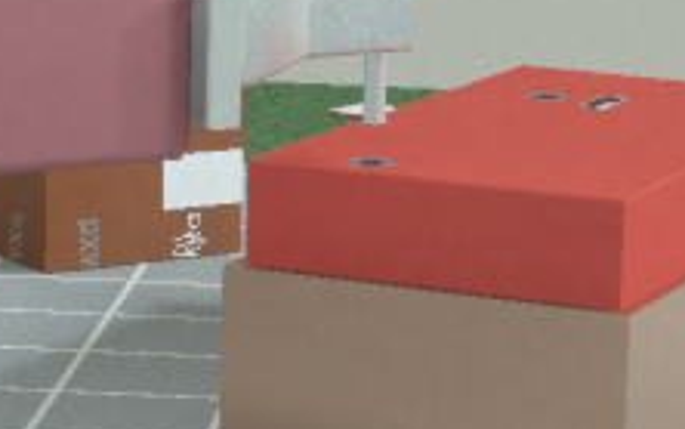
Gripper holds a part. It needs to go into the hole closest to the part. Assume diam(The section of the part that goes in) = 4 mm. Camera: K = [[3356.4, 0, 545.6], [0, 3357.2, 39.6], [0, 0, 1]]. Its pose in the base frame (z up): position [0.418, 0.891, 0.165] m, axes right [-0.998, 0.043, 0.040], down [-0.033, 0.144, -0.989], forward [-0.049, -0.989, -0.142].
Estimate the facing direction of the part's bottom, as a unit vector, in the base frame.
[0.00, 0.00, -1.00]
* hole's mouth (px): (370, 162)
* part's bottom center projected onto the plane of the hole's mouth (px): (372, 162)
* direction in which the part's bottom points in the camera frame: [-0.04, 0.99, 0.14]
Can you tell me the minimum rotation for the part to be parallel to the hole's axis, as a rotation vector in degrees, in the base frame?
[0, 0, 0]
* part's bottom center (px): (373, 125)
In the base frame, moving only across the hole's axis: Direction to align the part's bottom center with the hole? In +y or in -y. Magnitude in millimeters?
Can't tell exactly from this view: somewhere between 6.0 mm -y and 7.0 mm +y. I'd look again from closer, or from another side.
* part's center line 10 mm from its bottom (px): (375, 70)
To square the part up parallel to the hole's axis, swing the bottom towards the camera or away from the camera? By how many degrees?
Unclear from this view: probably between 18 degrees towards and 15 degrees away. A closer look or another angle would help.
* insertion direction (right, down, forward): [-0.04, 0.99, 0.14]
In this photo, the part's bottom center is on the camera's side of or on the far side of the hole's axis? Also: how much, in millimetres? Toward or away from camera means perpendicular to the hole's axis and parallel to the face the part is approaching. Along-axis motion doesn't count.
Can't tell exactly from this view: probably between 10.0 mm to the camera's side and 4.0 mm to the far side. A closer look or another angle would help.
